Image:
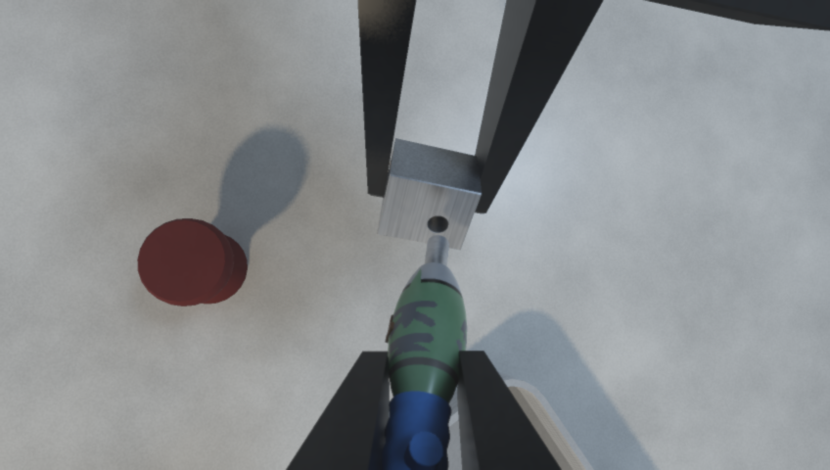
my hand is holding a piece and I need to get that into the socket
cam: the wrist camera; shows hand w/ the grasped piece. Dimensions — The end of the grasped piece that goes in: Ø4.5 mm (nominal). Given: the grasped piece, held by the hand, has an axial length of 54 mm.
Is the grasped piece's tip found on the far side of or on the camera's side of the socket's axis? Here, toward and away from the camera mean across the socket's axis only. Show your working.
Tip at (438, 243), socket at (437, 224)
Gap along the axis ≈ 10.2 mm
Pushed straight in, it lands at (438, 213)
Its miss has a component of 10.9 px towards the camera
Scale that way ≈ 3.61 px/mm
Offset = 10.9 / 3.61 = 3.0 mm
Answer: Camera's side
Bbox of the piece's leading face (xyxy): [427, 234, 449, 251]
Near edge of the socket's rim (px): (438, 215)
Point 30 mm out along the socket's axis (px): (437, 328)
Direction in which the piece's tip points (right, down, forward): [0.10, -0.64, 0.76]
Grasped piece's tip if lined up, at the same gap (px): (437, 254)
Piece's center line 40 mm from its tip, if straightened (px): (436, 426)
